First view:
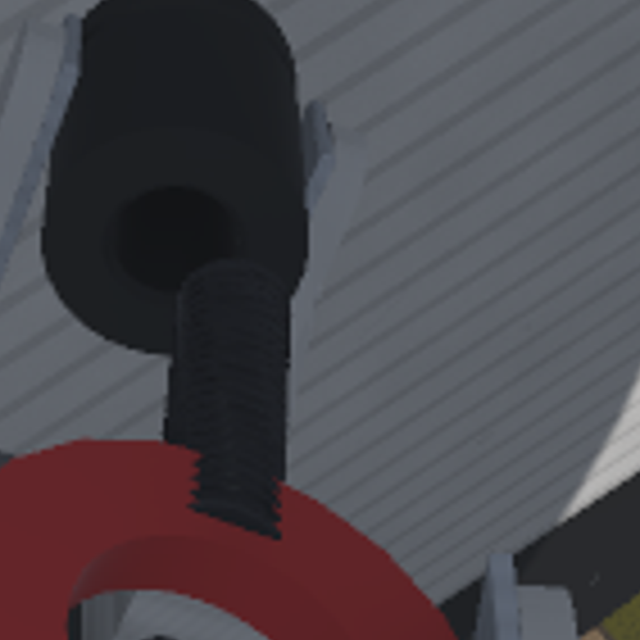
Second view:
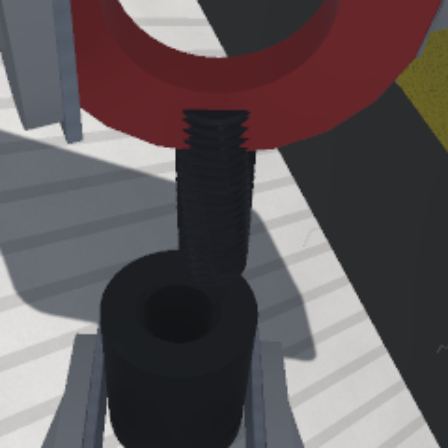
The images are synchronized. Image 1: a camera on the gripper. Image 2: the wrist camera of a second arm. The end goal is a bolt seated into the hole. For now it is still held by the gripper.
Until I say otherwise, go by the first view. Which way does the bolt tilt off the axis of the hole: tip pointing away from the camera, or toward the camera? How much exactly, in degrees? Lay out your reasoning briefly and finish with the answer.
If it were straight, the bolt would be seen about 34° from end-on
It's seen about 36° from end-on
Its tail end leans 36 - 34 = 2° away from the camera, so its tip points toward the camera
Answer: Toward, 2°

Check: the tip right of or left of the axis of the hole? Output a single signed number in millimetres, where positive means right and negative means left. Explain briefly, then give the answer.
Tip at [233, 303], hole at [174, 246]
Gap along the axis ≈ 7.4 mm
Pushed straight in, it lands at [232, 244]
Its miss has a component of 57.3 px right
Scale that way ≈ 13.99 px/mm
Offset = 57.3 / 13.99 = 4.1 mm
Answer: 4.1

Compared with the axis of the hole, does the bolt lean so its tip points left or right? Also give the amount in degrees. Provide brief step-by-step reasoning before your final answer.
Tip at [233, 303]
30 mm back along its center line: [212, 612]
If it were straight, that would be at [241, 600]
The difference has a component of 28.2 px left
At about 17.56 px/mm, that's 28.2 / 17.56 = 1.6 mm
Its tail end leans asin(1.6 / 30) = 3° that way, so its tip points right
Answer: Right, 3°
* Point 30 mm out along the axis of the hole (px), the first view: [170, 517]
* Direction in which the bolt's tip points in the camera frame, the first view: [0.07, -0.66, 0.74]
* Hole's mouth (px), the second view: [178, 309]
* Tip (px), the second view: [212, 260]
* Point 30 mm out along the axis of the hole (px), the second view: [184, 113]
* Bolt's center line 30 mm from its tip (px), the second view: [217, 45]
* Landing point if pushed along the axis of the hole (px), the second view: [209, 300]

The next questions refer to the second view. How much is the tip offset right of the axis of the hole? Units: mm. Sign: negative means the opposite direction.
3.7

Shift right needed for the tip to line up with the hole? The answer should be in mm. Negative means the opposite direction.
-3.7
